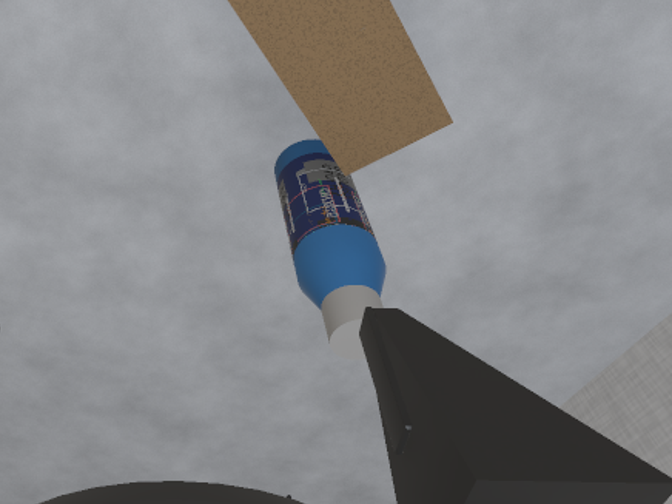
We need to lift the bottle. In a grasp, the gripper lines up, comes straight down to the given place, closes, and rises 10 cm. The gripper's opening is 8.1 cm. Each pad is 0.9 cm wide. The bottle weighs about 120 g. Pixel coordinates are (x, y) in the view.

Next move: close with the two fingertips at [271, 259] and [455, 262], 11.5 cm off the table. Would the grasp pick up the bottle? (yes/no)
no
